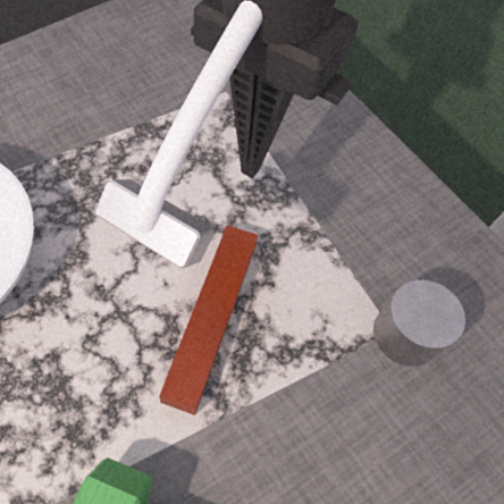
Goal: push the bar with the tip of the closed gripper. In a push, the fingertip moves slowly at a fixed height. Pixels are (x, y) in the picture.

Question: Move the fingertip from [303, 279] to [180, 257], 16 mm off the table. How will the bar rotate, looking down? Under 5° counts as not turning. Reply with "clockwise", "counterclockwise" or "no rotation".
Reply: counterclockwise
